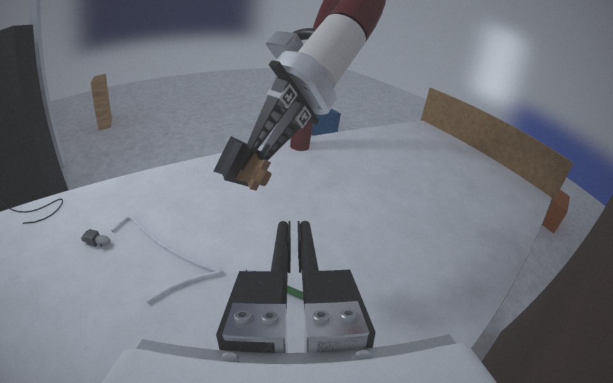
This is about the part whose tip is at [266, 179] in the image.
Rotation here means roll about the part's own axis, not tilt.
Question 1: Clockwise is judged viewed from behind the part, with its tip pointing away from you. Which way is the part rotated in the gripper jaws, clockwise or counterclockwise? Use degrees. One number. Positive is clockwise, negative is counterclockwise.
10.4
